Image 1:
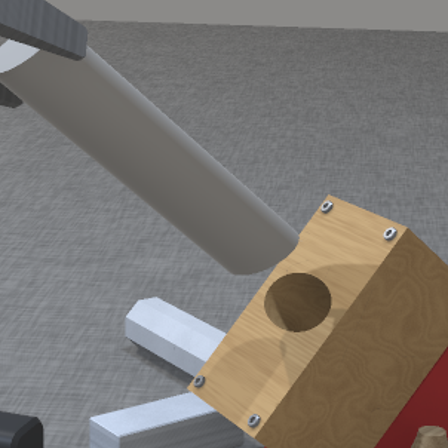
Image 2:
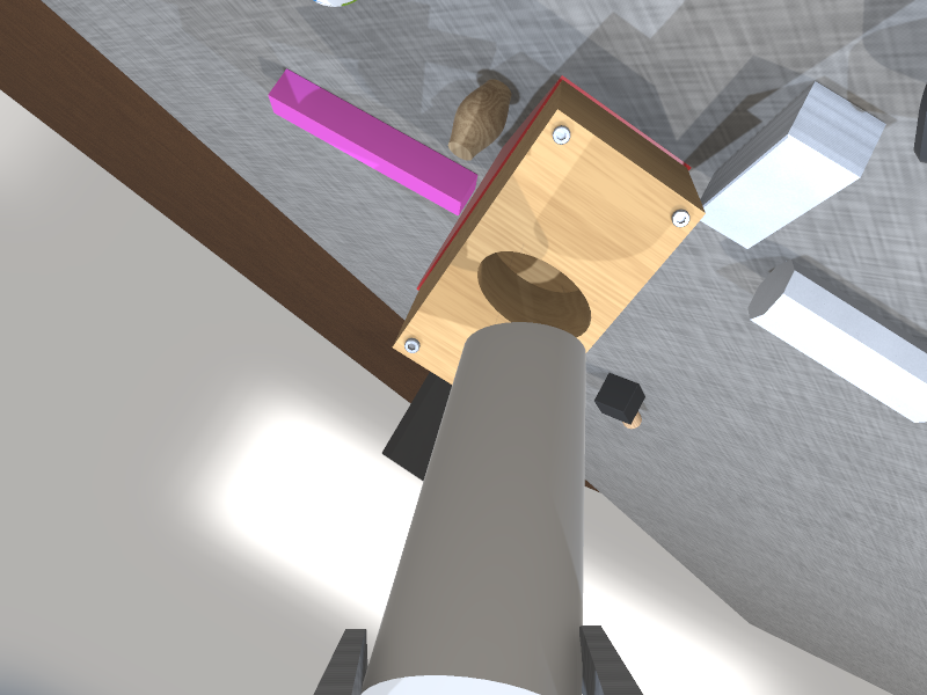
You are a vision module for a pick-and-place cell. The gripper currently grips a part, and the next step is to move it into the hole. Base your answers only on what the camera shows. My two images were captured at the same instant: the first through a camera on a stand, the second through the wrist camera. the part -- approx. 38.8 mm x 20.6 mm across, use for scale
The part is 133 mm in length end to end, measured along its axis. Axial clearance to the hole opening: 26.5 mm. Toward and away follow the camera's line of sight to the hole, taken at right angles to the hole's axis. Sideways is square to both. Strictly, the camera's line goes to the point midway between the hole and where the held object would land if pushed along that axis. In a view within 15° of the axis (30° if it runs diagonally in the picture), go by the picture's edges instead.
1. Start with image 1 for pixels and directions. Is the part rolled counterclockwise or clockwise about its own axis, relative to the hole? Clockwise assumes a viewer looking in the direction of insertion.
Counterclockwise
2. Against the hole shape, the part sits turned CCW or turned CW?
CCW
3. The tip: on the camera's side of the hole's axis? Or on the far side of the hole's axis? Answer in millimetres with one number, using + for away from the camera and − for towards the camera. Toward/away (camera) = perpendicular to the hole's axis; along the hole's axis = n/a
+4
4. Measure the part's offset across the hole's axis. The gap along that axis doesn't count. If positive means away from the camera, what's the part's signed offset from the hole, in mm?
+4 mm
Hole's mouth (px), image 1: (296, 301)
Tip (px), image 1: (262, 252)
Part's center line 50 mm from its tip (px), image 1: (179, 180)
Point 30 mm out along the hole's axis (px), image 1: (250, 262)
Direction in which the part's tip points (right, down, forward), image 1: [0.66, 0.51, 0.55]
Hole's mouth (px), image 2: (534, 296)
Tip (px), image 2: (524, 351)
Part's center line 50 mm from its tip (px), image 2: (510, 441)
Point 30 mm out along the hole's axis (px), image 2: (528, 336)
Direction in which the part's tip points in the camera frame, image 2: [0.14, -0.47, 0.87]
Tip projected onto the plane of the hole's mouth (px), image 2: (529, 315)
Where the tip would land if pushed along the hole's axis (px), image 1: (303, 286)
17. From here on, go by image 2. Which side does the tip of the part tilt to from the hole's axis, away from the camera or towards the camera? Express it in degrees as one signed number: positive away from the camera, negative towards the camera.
0
